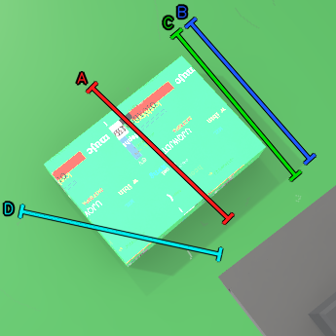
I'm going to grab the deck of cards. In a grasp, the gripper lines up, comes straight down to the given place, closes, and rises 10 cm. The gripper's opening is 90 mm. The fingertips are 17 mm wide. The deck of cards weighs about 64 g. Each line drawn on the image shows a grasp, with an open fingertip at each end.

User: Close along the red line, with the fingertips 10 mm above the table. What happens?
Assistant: It's held firmly, and lifts cleanly.
